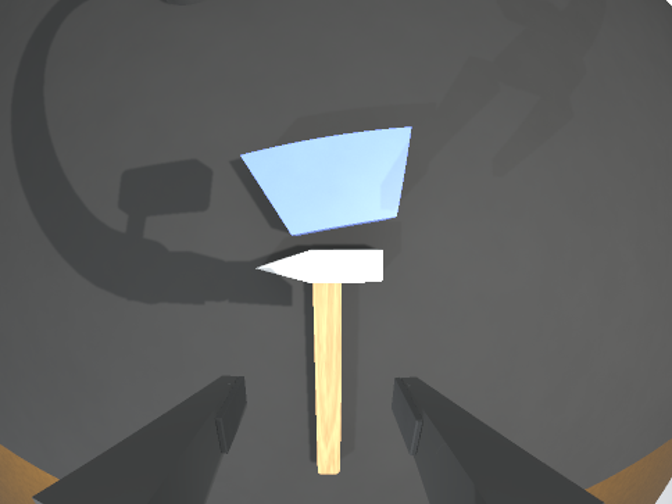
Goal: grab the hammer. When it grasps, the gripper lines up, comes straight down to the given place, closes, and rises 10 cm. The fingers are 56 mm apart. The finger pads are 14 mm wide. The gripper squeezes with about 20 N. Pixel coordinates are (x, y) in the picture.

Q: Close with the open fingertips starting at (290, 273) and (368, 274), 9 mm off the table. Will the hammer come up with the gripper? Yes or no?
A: No
